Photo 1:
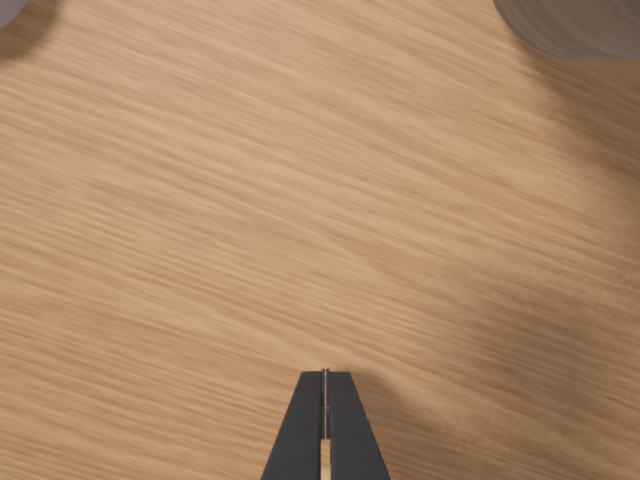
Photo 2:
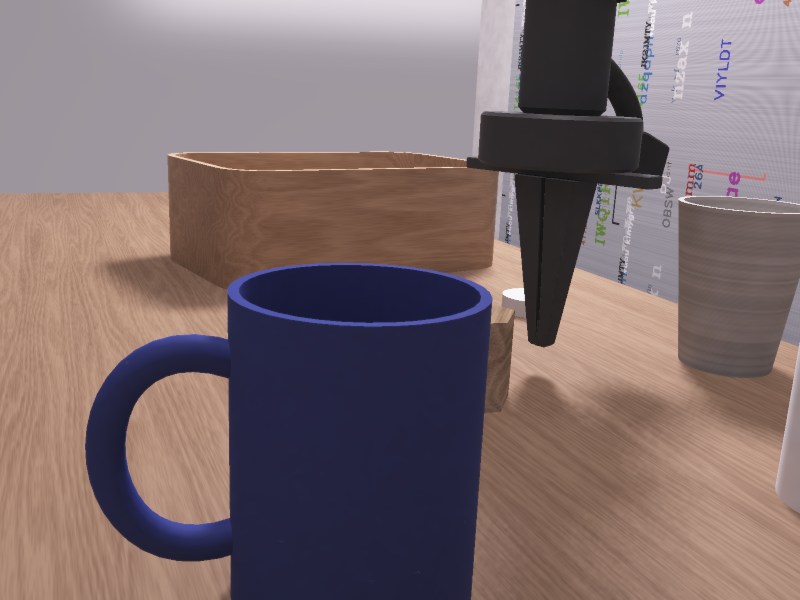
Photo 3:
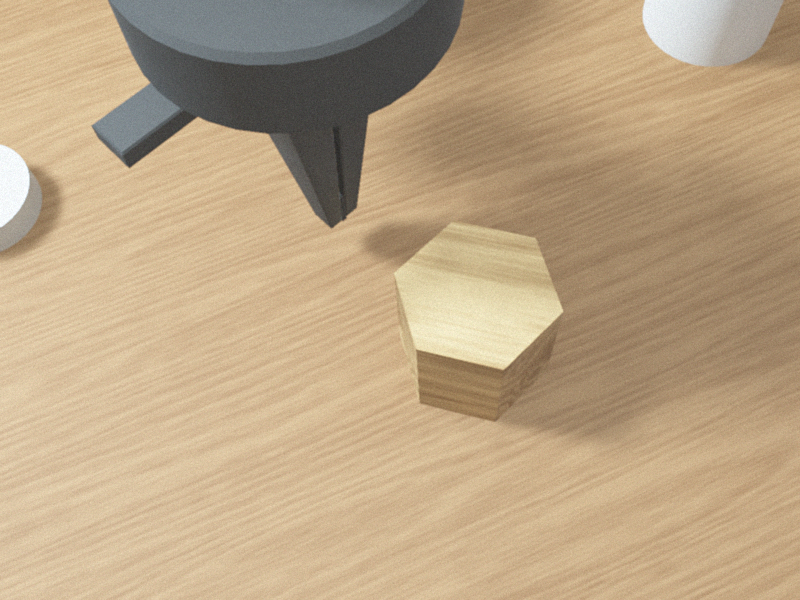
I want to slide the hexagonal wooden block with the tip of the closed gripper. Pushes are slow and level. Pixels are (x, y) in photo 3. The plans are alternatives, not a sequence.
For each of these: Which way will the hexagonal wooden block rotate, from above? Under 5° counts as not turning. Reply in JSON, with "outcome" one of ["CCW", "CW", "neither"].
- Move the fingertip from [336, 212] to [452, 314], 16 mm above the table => {"outcome": "neither"}
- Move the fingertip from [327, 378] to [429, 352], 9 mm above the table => {"outcome": "neither"}
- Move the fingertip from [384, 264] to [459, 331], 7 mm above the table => {"outcome": "neither"}
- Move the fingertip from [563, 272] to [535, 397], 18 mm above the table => {"outcome": "CW"}
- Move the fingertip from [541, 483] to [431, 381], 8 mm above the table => {"outcome": "CW"}
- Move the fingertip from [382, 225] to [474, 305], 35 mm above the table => {"outcome": "neither"}
